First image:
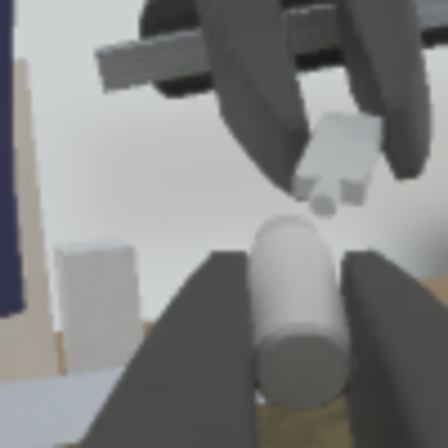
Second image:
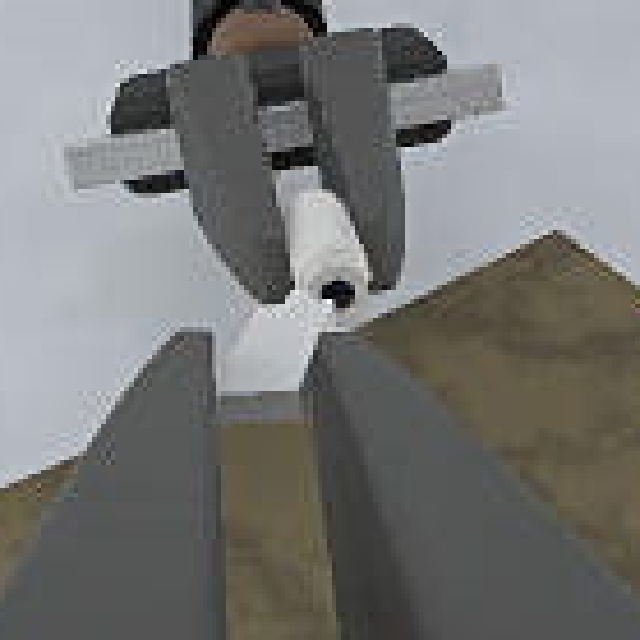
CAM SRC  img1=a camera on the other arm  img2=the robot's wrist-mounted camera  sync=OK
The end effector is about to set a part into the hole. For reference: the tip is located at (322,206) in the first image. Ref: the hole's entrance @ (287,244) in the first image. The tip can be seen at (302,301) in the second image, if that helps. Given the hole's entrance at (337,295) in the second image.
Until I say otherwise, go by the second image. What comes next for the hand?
Tilt the part's rear end 14 degrees to the right and 5 degrees further from the camera, pivoting on its tip. Move the part 6.3 mm to the right and 4.2 mm further from the camera. Then guide it straight in.
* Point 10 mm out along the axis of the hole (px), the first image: (284,221)
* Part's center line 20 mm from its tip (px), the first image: (339,161)
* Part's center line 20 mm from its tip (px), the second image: (281,350)
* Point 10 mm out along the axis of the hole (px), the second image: (344,318)
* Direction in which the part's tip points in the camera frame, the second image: [0.26, -0.30, 0.92]
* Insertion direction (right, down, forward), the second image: [0.01, -0.32, 0.95]
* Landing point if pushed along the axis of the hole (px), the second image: (298,283)
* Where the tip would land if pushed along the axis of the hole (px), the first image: (326,224)
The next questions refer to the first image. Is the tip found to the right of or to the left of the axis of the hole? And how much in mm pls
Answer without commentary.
7.1 mm right
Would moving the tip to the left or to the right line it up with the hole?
Left
